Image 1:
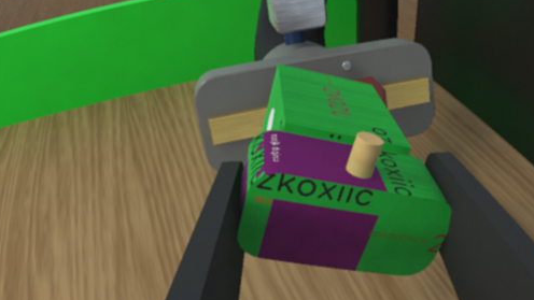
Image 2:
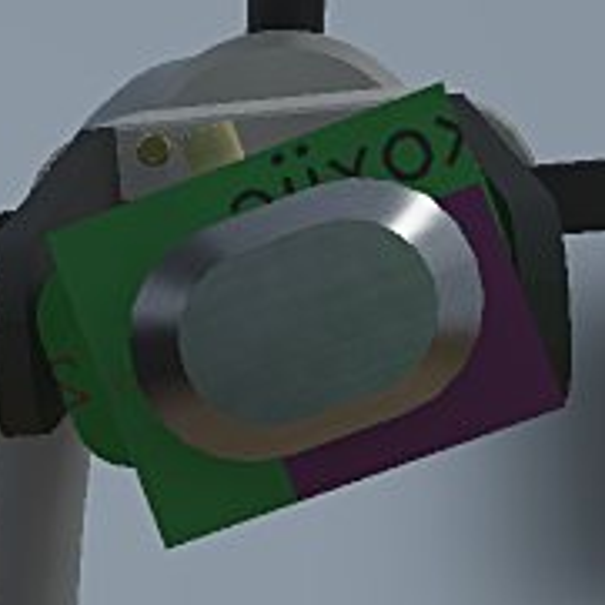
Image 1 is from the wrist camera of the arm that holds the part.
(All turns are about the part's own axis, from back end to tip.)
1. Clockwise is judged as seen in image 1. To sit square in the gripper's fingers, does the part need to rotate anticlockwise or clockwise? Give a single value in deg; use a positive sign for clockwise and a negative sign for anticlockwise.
-16
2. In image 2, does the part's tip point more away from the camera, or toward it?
Toward
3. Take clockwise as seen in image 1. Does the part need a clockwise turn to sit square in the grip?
No
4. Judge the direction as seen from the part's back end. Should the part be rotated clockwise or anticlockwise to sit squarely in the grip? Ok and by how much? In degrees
Anticlockwise, 16 deg
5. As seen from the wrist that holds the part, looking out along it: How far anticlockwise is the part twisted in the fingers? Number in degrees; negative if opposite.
-16
